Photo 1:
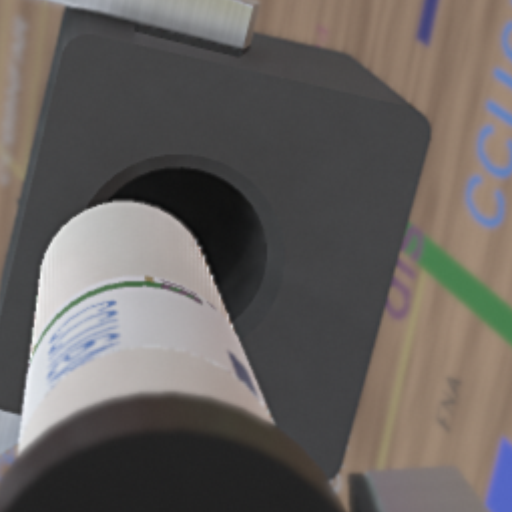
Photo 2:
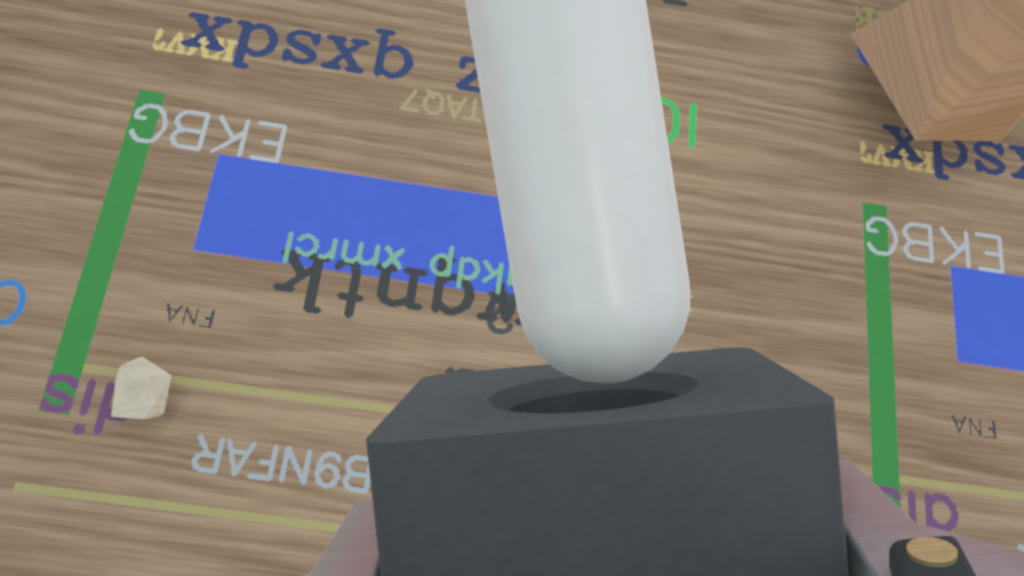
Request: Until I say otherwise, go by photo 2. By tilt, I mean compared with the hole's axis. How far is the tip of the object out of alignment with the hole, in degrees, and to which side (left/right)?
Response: 4 degrees, right
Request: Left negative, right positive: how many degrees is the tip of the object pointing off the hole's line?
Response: 4°
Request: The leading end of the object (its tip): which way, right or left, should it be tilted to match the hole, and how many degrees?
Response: Left, 4°
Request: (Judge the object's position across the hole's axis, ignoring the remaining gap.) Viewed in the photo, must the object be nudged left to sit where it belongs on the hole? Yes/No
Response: Yes
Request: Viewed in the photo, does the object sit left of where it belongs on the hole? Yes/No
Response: No
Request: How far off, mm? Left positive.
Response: -3.0 mm
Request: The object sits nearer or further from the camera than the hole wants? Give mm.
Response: Nearer, 6.5 mm.
